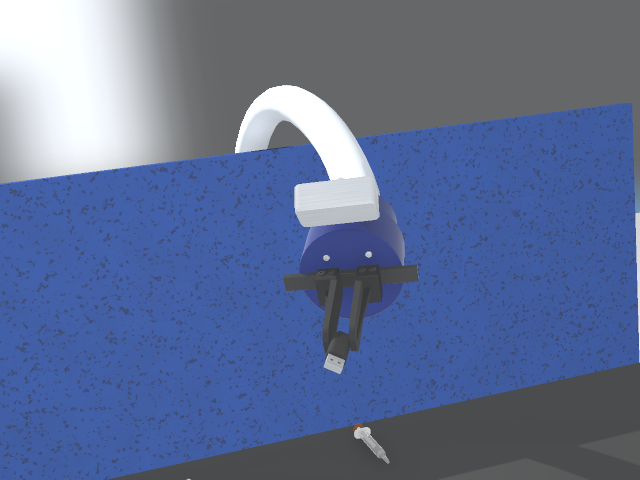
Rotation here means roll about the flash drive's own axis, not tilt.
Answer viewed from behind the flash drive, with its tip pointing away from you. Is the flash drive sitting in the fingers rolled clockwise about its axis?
no
